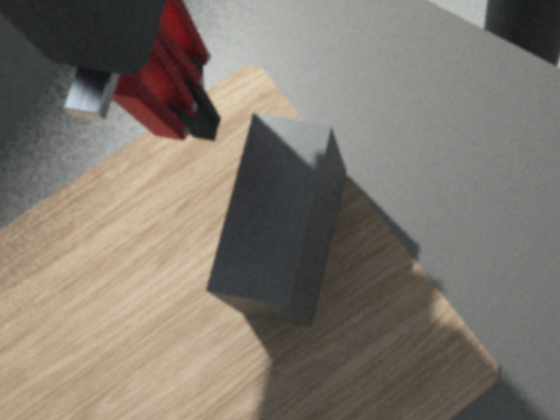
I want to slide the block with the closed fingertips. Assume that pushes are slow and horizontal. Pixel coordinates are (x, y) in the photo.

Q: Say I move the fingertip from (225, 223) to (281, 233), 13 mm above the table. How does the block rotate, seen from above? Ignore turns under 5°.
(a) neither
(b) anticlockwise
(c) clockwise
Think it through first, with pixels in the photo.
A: In the photo, it goes mostly right.
The center of mass is at (284, 225). Projected to the push's height, it's at (291, 235).
The push's line passes through the center of mass.
Pushing right, through the center of mass, slides it with almost no turn.
Answer: a
